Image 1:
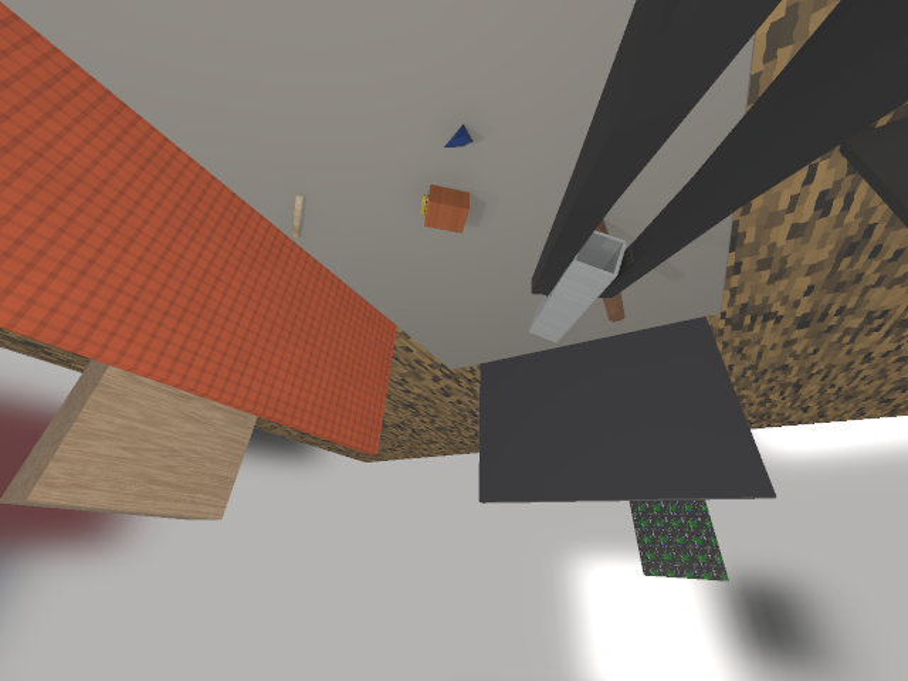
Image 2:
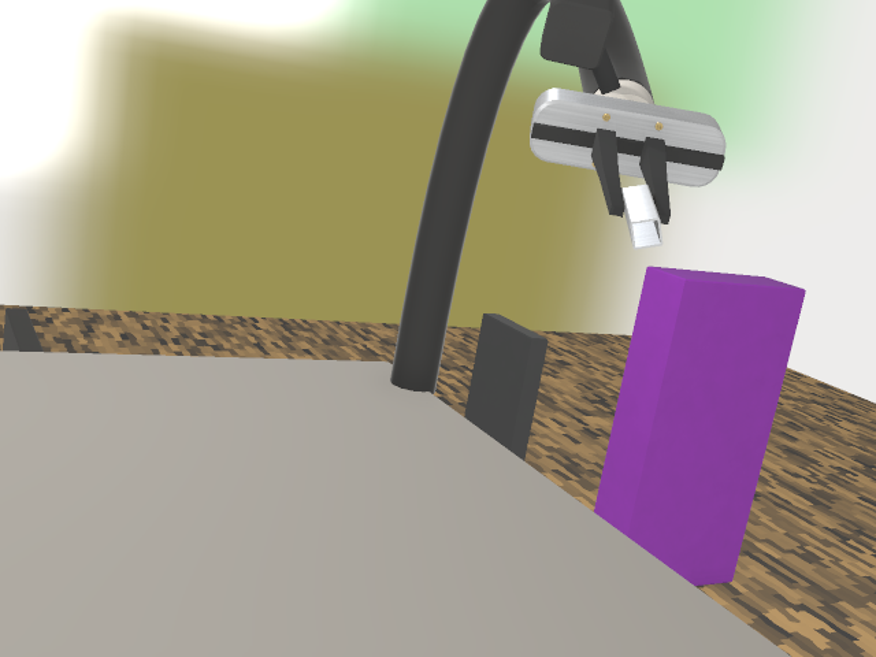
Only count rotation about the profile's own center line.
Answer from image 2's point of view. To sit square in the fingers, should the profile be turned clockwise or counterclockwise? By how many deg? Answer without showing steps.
20° clockwise
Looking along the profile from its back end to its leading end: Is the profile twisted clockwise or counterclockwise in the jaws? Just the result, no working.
clockwise
